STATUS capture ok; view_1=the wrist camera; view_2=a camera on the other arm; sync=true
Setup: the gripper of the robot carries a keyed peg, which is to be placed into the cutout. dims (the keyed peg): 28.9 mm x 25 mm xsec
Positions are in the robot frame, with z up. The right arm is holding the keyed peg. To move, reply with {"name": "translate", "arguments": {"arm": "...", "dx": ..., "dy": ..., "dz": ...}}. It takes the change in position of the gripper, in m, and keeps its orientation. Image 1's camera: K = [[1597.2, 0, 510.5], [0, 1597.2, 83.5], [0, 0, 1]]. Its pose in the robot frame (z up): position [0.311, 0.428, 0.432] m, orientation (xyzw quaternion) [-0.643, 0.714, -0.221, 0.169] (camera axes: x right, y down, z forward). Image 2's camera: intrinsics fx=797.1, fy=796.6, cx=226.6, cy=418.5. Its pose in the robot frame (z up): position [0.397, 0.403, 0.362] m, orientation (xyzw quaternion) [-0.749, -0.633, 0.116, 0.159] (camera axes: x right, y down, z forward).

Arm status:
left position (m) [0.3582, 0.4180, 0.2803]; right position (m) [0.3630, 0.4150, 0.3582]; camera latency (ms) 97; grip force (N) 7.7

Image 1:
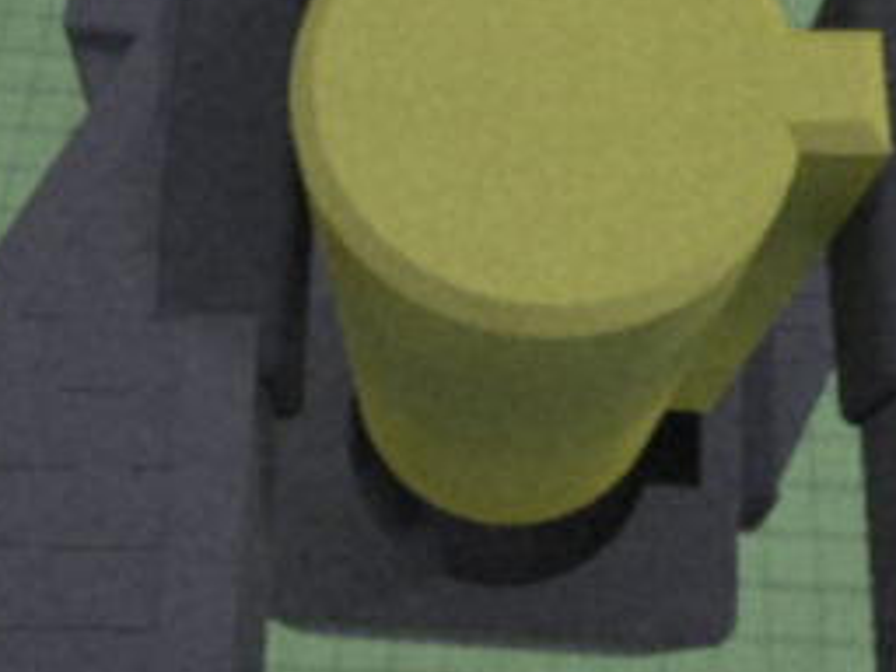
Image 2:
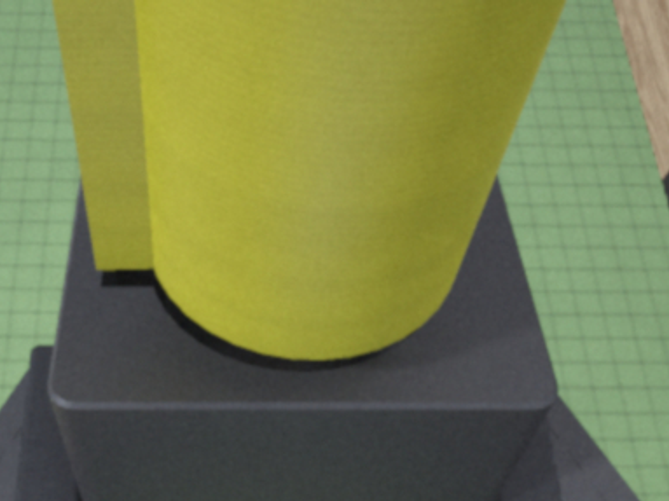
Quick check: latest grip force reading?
7.7 N
